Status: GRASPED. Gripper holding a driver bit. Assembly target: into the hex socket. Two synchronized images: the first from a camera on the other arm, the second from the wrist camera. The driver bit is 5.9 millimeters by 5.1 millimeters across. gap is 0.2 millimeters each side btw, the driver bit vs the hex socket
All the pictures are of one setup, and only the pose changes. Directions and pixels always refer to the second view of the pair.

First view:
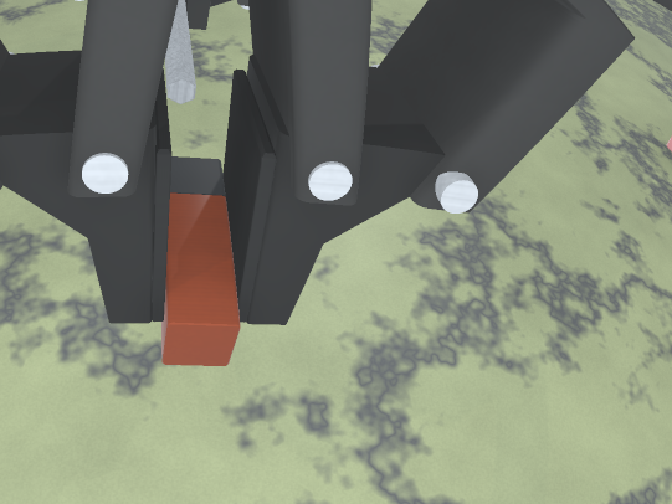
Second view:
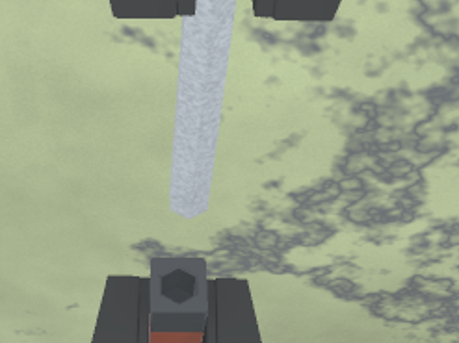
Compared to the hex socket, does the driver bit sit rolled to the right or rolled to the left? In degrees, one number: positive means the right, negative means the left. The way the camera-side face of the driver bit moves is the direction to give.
0

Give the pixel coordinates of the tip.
(188, 202)

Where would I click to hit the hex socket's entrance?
(179, 284)

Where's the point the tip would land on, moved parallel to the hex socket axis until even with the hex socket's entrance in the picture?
(179, 284)

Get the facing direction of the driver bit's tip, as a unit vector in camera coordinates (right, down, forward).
[-0.02, 0.56, 0.83]

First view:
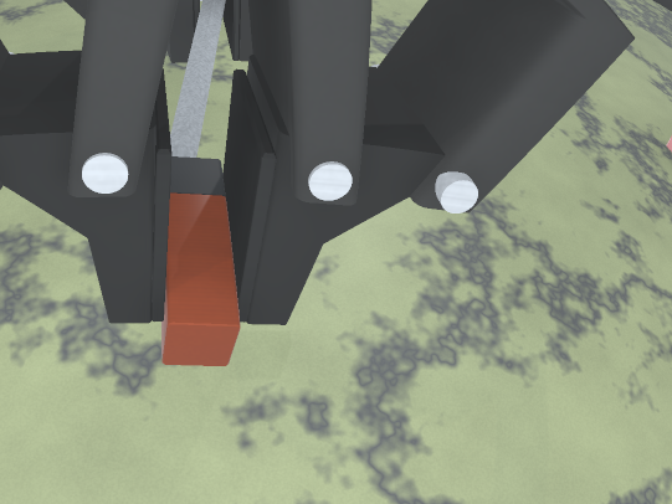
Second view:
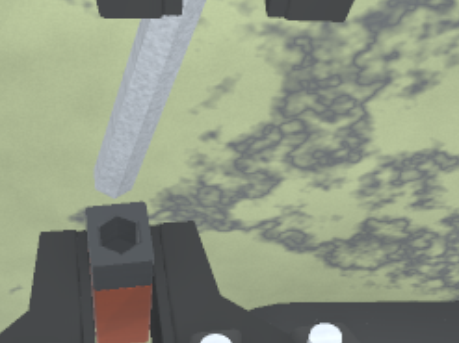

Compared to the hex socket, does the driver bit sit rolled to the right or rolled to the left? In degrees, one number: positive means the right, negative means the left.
0

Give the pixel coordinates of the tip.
(112, 181)

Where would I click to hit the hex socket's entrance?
(119, 233)

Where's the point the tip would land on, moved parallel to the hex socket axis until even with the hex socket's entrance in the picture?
(112, 215)

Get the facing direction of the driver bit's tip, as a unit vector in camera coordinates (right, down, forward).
[-0.20, 0.50, 0.84]
